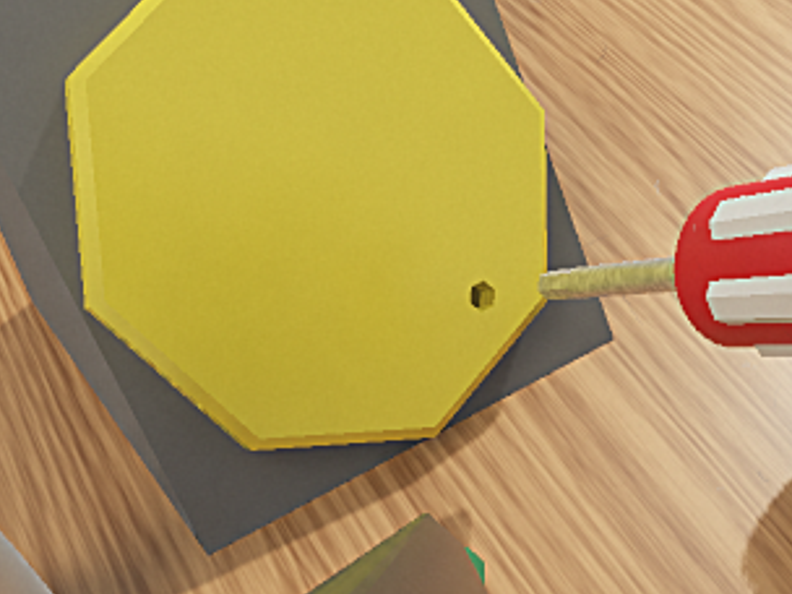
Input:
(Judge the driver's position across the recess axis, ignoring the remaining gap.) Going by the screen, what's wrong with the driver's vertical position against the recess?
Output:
It's high
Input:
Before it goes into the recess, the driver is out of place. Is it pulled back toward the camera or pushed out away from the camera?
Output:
Pushed out
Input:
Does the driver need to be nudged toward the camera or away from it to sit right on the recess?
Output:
Toward it
